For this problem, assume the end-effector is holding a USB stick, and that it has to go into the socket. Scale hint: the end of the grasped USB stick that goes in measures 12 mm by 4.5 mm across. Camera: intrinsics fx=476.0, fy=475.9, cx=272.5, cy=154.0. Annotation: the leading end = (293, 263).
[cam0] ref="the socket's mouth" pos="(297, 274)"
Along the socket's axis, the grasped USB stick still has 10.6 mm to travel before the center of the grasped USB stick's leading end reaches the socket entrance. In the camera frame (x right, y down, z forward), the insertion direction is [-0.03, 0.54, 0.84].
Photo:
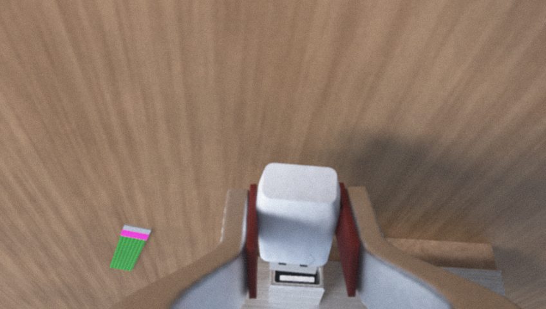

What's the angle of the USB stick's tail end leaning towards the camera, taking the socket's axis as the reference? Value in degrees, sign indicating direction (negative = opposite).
1
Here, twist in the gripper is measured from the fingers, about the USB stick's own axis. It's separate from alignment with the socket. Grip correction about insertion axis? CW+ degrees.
-7°
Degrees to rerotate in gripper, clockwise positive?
-7°
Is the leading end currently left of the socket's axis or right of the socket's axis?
Left
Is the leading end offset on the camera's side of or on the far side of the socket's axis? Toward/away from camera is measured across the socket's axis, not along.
Camera's side
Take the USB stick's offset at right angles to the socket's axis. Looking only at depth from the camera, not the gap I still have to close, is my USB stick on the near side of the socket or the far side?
It's on the near side.
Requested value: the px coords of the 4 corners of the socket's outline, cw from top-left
(275, 264), (319, 267), (320, 285), (274, 282)
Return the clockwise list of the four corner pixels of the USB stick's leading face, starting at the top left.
(270, 253), (316, 257), (315, 274), (269, 270)
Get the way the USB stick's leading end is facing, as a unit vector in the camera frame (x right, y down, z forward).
[0.01, 0.54, 0.84]
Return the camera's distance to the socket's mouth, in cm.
13.7 cm
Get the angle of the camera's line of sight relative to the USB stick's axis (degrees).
20°
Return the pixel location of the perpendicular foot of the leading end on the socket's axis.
(300, 261)
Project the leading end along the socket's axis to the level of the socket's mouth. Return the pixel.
(290, 276)
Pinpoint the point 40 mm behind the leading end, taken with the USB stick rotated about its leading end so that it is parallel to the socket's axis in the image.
(306, 190)
